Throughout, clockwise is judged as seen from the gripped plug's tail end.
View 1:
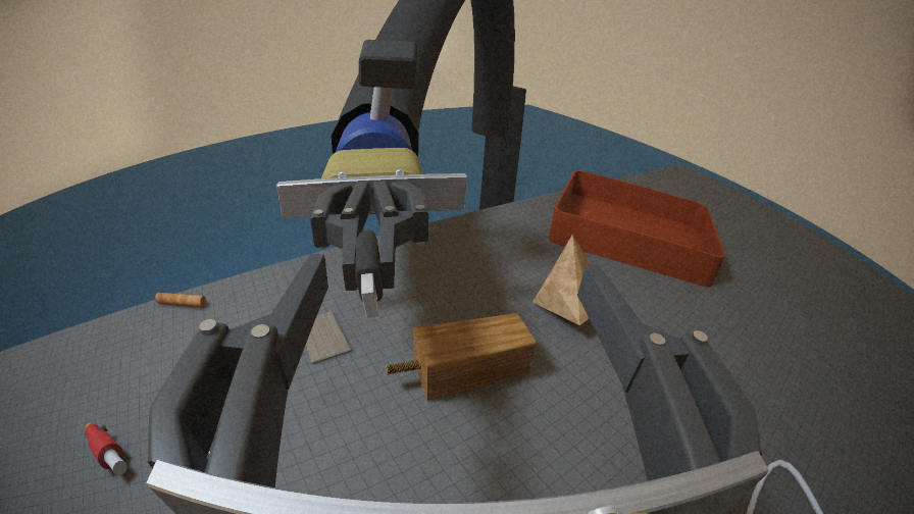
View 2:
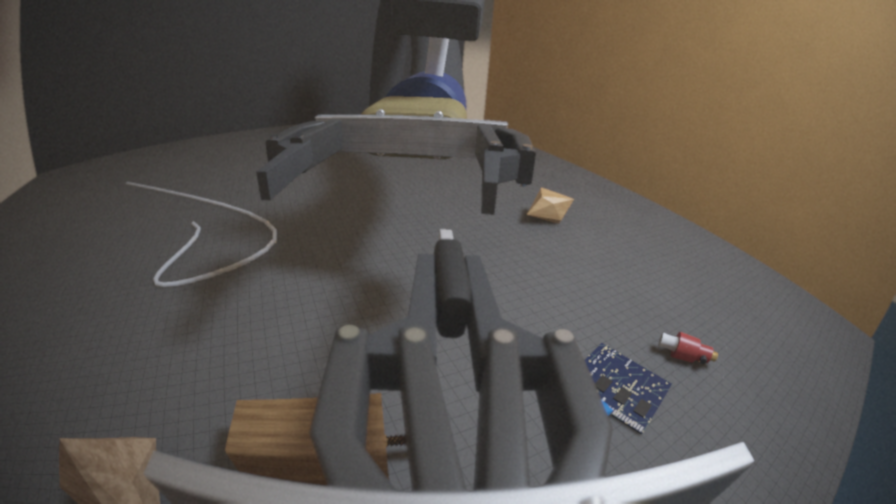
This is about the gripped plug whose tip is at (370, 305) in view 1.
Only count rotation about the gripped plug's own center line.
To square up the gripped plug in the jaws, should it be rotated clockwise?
No
